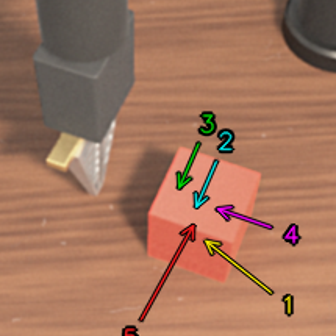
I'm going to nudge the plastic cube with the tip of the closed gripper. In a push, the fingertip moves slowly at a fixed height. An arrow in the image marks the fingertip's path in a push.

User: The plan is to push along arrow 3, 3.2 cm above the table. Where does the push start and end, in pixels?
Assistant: From (198, 143) to (179, 187)

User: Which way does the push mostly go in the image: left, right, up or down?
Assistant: down

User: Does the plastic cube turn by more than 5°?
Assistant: Yes
